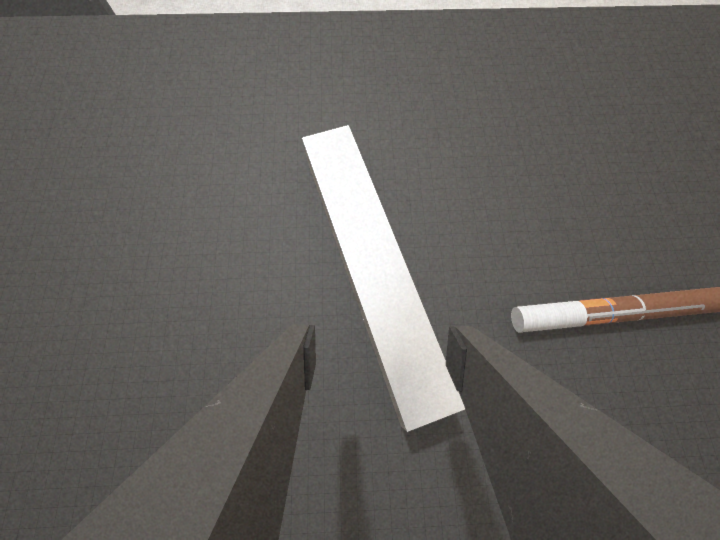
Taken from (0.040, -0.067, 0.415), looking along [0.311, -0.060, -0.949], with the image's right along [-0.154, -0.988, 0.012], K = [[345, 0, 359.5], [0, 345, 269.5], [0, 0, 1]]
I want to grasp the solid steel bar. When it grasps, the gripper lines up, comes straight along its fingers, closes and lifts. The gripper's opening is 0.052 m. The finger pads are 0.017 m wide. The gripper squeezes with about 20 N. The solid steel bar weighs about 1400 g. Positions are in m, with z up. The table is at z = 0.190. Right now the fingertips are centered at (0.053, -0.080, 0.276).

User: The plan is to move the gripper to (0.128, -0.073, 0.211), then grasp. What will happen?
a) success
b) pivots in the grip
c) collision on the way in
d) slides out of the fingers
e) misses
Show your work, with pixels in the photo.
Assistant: Open fingertips: (303, 239) and (384, 241)
Their height above the table: 0.021 m
Way in: a finger hits the solid steel bar at (388, 258).
Answer: c

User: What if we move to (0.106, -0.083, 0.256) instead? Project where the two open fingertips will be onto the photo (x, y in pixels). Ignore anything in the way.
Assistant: (315, 240) and (419, 242)

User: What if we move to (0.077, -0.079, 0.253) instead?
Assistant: (312, 299) and (421, 301)
